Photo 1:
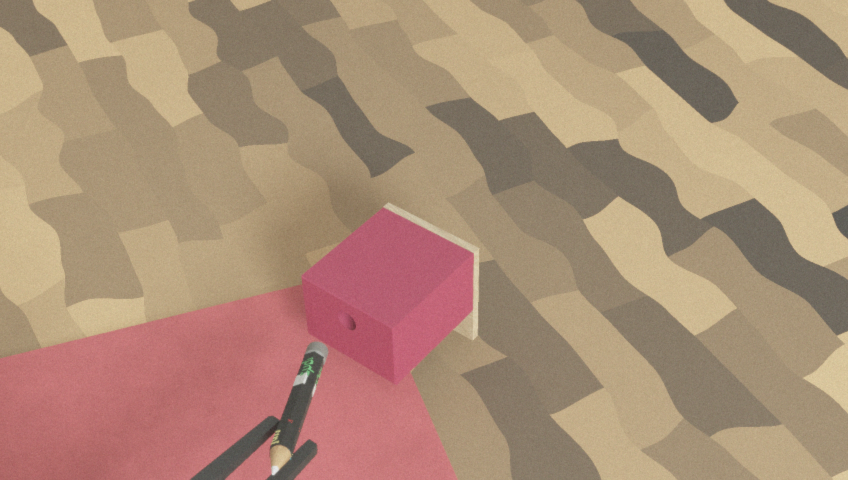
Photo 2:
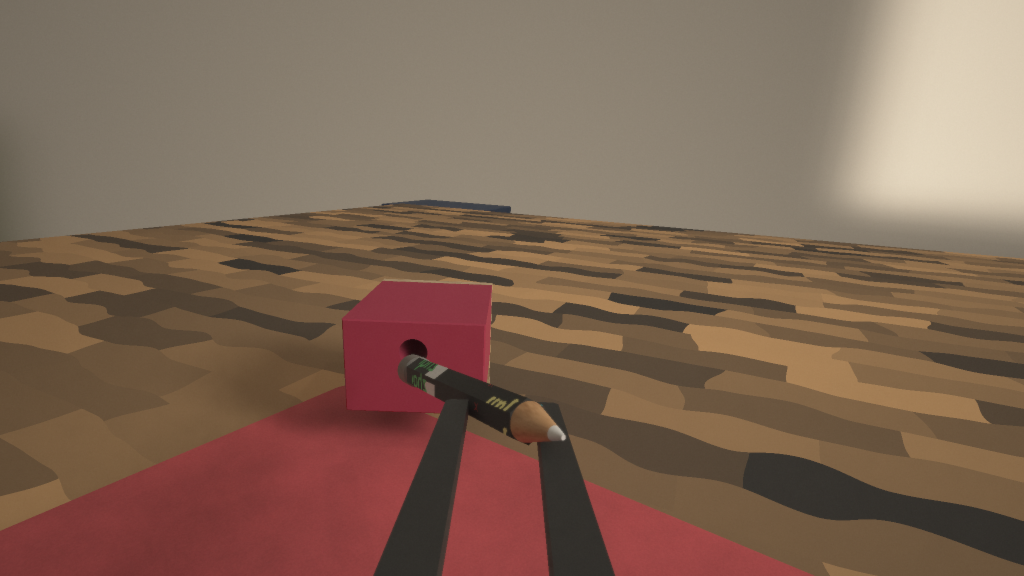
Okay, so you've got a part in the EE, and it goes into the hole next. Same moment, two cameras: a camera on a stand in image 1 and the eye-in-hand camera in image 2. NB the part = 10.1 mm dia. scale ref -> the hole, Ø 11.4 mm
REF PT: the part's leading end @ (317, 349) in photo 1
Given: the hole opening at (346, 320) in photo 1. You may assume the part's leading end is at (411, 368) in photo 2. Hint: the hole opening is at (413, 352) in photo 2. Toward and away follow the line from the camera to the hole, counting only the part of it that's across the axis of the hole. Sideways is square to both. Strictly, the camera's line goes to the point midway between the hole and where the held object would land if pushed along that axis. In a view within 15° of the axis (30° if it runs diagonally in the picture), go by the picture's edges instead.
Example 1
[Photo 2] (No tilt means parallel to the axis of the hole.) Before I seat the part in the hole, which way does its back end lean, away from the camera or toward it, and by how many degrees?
Toward the camera, by 27 degrees.
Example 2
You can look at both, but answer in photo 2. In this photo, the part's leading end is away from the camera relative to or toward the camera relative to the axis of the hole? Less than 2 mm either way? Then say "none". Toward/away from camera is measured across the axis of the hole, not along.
Toward
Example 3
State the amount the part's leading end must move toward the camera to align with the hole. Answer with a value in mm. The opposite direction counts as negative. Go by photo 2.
-6
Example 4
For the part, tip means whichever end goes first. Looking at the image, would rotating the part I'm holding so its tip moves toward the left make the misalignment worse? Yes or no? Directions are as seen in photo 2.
Yes
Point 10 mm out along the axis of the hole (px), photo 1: (332, 332)
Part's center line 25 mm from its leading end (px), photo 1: (306, 381)
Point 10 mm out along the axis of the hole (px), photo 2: (408, 362)
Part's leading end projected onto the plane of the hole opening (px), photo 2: (423, 342)
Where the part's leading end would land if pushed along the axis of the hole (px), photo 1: (352, 318)
